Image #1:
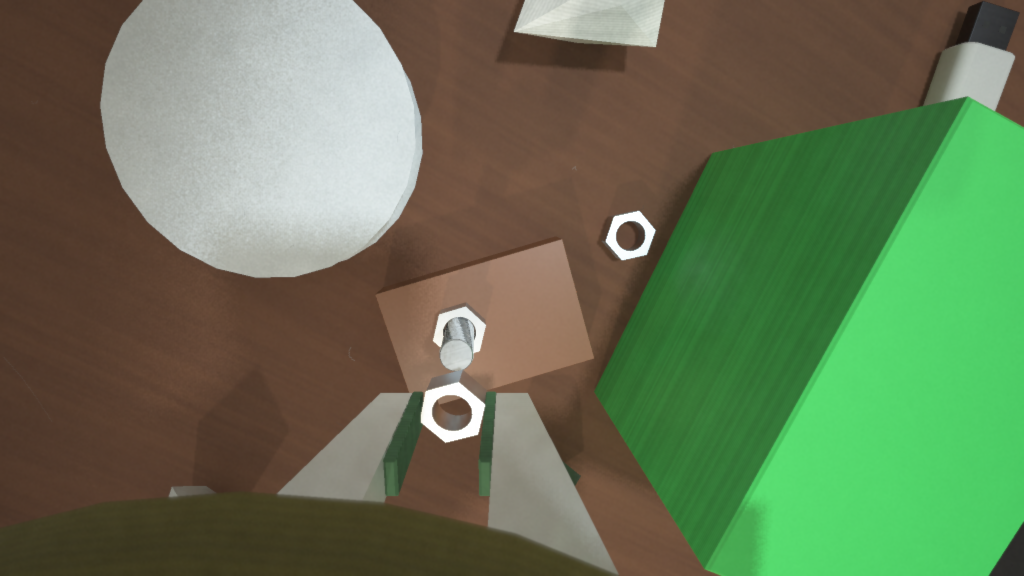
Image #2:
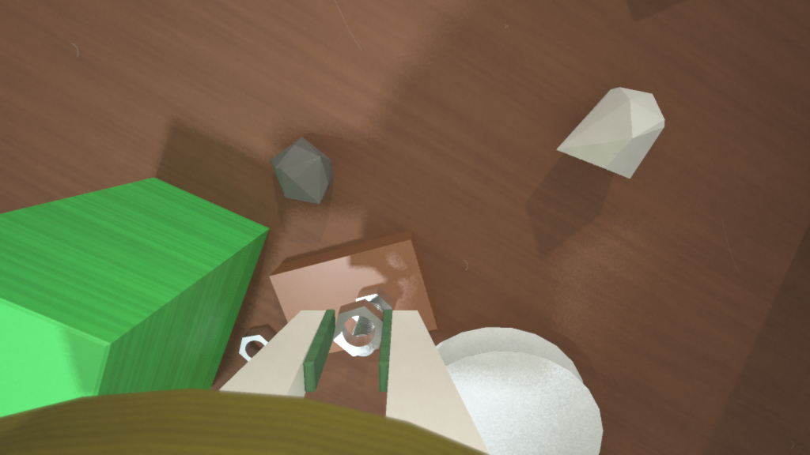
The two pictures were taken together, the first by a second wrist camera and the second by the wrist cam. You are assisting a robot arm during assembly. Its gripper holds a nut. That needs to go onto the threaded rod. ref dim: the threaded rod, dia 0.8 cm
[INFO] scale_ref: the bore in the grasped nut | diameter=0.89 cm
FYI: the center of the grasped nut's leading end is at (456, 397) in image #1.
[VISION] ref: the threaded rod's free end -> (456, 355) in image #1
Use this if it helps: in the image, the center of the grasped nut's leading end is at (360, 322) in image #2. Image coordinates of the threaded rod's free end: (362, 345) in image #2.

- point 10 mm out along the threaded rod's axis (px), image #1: (454, 369)
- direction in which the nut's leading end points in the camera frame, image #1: [0.05, -0.29, 0.96]
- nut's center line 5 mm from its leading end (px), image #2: (359, 328)
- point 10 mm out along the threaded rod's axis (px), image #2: (356, 365)
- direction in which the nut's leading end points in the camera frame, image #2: [-0.05, -0.17, 0.98]
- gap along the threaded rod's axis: 0.2 cm
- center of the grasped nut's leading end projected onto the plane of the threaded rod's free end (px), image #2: (361, 318)
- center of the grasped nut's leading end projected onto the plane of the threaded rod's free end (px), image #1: (457, 394)
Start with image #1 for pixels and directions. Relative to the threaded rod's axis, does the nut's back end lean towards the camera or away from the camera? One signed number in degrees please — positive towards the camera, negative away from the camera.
-8
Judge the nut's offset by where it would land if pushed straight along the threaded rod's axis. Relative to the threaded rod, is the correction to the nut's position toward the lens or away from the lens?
Toward the lens
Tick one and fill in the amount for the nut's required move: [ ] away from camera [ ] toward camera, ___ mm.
Toward camera, 9 mm
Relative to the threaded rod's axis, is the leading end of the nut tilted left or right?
right
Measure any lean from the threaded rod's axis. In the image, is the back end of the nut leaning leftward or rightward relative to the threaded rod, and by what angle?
Leftward, 5°
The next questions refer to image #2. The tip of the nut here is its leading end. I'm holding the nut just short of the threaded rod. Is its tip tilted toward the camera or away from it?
Away from the camera.
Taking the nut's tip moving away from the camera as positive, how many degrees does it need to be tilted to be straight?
-8°
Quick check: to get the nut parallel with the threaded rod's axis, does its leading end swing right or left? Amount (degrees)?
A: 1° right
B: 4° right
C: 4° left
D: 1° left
B
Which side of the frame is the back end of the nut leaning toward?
Right
